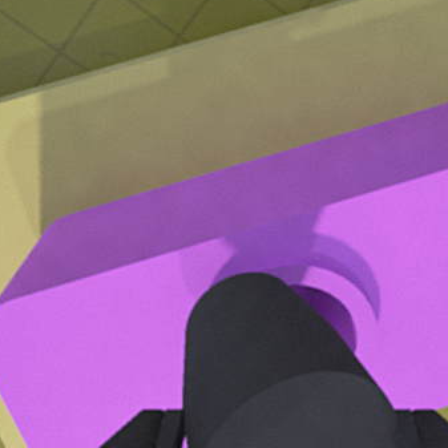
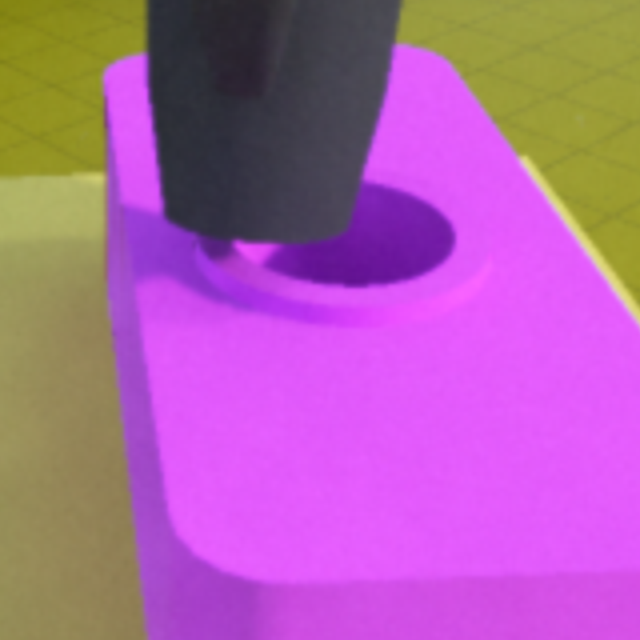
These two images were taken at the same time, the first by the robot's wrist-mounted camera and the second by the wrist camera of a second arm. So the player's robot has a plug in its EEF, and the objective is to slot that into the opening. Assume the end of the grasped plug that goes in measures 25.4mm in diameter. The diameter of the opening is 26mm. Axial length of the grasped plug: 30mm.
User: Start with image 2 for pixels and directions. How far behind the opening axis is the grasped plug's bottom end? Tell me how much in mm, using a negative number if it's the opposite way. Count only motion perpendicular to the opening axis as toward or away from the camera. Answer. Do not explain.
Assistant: -8.2
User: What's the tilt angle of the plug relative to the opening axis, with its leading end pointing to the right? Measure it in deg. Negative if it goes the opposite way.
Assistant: -1
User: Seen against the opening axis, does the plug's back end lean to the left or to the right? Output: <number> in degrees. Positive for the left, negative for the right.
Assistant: -1
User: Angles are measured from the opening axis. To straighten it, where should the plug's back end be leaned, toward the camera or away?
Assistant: It should be leaned toward the camera.
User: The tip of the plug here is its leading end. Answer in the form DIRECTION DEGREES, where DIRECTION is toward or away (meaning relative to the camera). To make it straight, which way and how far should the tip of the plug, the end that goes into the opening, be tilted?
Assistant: away 12
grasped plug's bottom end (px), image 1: (244,324)
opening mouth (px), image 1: (290,345)
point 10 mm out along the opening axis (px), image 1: (296,383)
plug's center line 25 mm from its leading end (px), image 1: (290,437)
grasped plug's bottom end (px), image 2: (255,215)
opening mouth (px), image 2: (340,228)
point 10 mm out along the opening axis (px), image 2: (347,150)
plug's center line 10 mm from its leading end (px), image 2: (262,127)
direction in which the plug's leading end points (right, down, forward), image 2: [-0.02, 0.94, 0.34]
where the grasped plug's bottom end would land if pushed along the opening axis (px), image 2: (253,258)
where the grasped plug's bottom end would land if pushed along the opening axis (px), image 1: (243,306)
